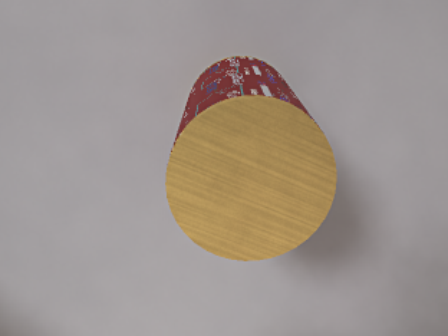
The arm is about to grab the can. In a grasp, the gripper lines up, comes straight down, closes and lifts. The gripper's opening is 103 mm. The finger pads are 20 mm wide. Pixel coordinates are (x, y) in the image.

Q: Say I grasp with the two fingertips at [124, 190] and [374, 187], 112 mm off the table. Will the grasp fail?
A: No
